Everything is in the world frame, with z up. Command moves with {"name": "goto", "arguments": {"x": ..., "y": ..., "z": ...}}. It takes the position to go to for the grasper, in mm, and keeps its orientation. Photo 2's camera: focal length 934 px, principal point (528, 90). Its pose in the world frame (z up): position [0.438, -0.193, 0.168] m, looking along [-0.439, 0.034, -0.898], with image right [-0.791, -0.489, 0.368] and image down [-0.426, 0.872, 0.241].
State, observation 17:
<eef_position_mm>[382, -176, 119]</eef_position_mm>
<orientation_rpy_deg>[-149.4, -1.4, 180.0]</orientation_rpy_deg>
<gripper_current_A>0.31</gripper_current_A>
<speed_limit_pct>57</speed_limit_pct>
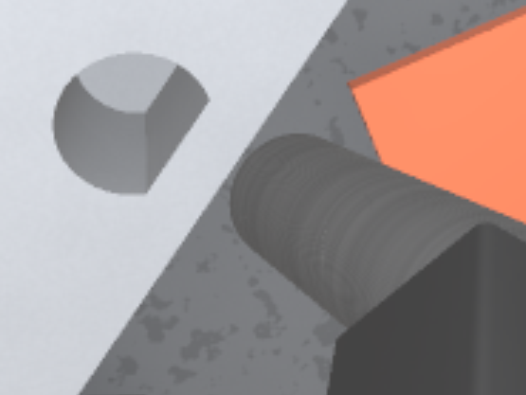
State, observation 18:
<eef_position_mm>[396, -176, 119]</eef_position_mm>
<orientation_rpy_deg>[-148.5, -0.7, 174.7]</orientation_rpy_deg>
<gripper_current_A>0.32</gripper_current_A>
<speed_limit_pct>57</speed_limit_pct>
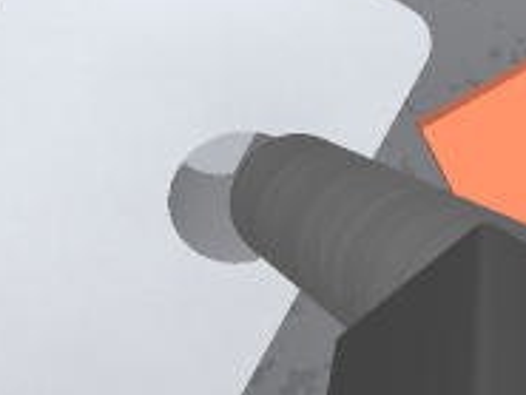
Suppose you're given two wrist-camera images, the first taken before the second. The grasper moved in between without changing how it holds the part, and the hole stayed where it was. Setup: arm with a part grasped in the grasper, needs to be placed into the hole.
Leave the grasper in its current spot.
{"name": "goto", "arguments": {"x": 396, "y": -176, "z": 119}}
